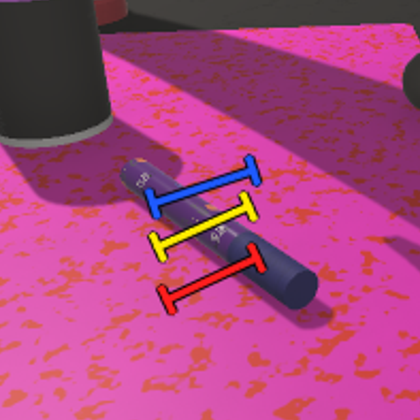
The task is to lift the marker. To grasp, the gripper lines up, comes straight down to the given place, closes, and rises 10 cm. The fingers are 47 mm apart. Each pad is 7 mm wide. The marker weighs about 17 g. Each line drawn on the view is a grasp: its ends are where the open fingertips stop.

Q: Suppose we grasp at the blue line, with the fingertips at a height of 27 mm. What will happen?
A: The fingers miss it, and close on air.
